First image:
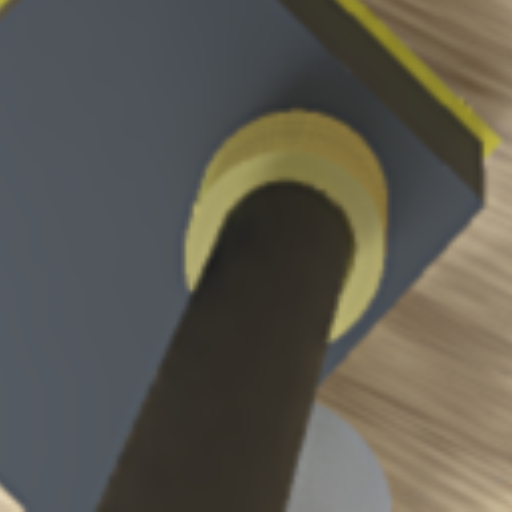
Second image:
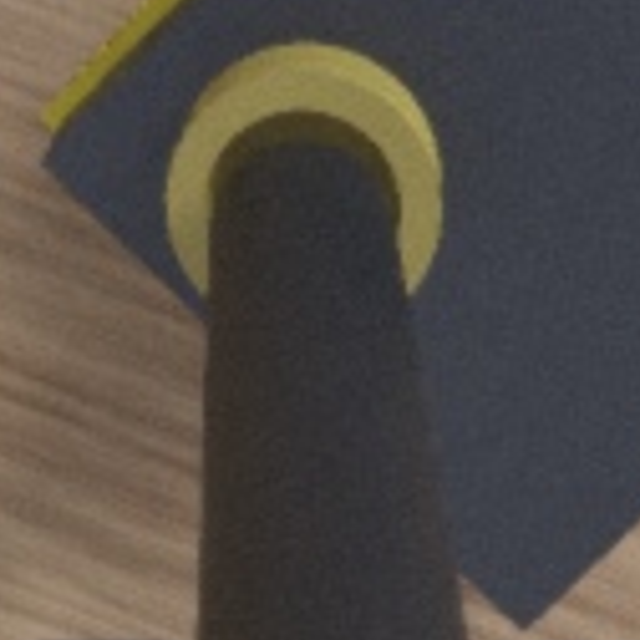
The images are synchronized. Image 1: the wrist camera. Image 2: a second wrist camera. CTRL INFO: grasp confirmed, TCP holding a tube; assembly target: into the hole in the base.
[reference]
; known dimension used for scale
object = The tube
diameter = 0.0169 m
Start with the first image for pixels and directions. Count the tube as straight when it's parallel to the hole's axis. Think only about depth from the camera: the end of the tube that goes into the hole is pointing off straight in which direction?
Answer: Away from the camera
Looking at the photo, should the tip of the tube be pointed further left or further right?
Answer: It should be pointed further left.
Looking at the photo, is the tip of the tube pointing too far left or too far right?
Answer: It's pointing too far right.
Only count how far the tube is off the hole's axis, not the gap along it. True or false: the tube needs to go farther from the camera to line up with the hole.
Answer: True
